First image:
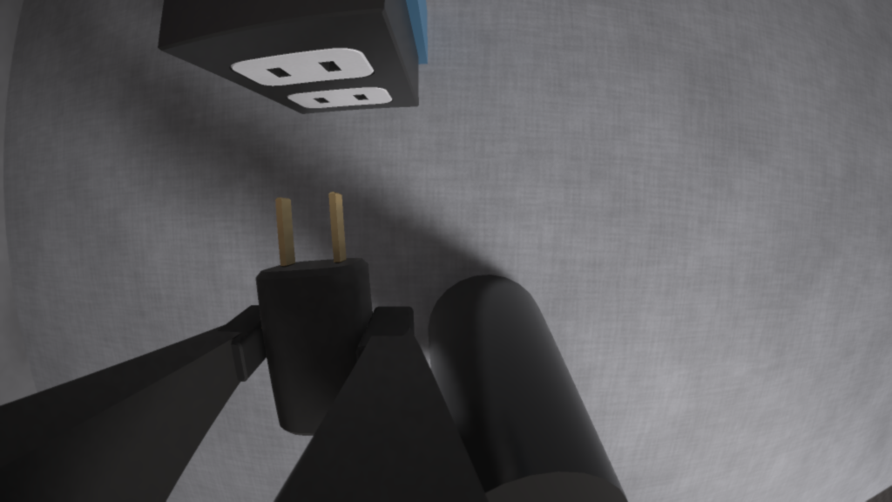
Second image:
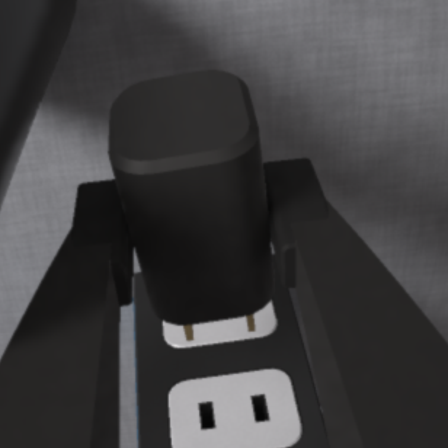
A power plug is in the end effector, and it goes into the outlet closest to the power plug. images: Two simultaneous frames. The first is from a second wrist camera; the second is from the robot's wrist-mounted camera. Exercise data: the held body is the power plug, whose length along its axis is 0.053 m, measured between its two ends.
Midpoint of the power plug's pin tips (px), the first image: [308, 195]
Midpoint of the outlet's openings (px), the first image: [304, 69]
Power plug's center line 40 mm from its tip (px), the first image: [325, 365]
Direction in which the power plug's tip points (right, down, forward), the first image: [-0.07, -0.99, -0.09]
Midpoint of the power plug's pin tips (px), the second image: [220, 325]
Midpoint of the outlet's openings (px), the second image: [233, 411]
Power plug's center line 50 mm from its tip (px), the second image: [182, 125]
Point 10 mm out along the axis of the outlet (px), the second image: [230, 385]
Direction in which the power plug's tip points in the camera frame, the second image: [0.17, 0.75, 0.65]
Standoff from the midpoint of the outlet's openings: 29.6 mm
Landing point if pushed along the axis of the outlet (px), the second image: [229, 412]
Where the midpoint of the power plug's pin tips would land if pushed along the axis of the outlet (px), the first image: [308, 69]
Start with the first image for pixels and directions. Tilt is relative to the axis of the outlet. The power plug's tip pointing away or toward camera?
away
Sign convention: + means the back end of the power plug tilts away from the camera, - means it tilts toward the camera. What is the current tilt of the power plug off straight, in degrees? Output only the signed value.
-5
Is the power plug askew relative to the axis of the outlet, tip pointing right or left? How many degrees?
Left, 1°
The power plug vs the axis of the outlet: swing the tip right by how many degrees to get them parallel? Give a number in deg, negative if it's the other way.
1
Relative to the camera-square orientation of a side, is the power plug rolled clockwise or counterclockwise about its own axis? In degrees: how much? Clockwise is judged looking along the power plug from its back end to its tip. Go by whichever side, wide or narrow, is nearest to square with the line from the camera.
Counterclockwise, 17°
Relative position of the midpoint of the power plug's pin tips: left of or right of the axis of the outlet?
Right
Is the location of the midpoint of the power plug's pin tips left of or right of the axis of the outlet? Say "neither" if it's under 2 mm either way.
neither
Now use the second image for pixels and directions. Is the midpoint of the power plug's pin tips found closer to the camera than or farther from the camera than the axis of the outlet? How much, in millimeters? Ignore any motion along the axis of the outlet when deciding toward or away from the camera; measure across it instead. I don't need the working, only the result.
0.0 mm
